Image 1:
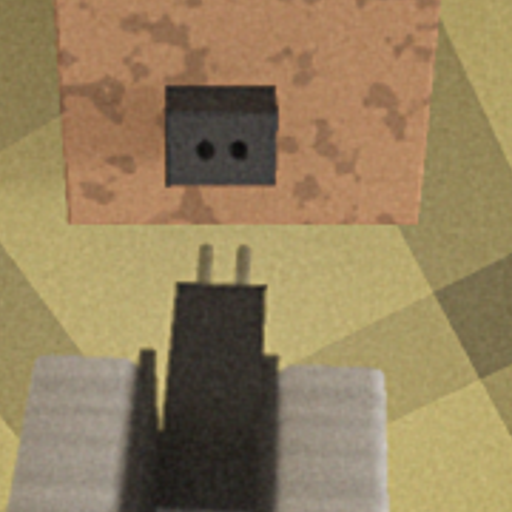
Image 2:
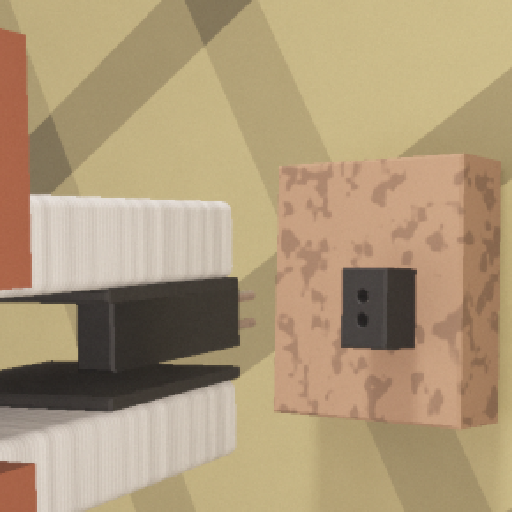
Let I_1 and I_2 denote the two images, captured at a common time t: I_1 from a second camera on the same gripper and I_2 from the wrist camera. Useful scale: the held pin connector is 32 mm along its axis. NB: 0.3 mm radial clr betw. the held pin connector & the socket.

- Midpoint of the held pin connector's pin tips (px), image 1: (225,249)
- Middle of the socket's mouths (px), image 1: (221,150)
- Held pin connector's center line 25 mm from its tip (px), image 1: (209,454)
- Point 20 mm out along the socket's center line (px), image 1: (225,234)
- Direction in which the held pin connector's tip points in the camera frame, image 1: [0.06, -0.79, 0.61]
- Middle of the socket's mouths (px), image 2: (362,308)
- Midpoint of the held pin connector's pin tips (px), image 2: (250,308)
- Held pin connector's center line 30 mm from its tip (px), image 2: (108,330)
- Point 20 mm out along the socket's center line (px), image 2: (268,308)
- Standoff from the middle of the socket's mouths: 23.4 mm
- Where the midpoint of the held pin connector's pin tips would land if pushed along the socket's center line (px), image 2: (361,308)
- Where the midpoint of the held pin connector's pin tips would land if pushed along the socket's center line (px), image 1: (220,150)
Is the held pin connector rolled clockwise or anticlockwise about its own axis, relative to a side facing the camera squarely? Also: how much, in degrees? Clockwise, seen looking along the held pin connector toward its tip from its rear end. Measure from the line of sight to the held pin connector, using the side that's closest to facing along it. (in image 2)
Clockwise, 8 degrees
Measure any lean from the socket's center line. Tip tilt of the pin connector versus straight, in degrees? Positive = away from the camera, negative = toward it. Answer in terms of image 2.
+14°
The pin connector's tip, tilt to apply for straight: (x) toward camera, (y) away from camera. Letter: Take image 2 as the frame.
x
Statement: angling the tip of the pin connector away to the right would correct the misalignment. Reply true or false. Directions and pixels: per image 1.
false
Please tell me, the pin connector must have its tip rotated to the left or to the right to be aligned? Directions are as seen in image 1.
To the left.
